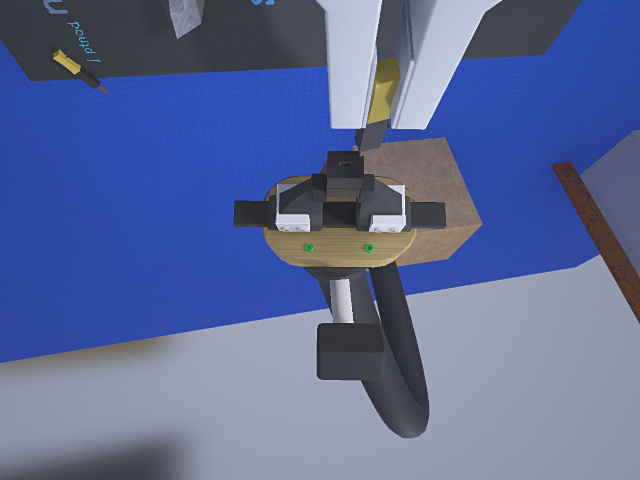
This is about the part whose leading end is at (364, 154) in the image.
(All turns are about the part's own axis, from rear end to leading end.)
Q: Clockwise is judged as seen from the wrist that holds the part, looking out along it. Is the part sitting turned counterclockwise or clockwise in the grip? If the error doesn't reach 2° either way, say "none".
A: counterclockwise
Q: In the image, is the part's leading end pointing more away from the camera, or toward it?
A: away
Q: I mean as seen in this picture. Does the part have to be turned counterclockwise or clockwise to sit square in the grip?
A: clockwise
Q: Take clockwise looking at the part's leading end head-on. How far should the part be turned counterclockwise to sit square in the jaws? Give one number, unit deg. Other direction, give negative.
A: 16
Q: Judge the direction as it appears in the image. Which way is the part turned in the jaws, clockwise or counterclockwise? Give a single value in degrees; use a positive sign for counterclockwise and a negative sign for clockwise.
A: 16
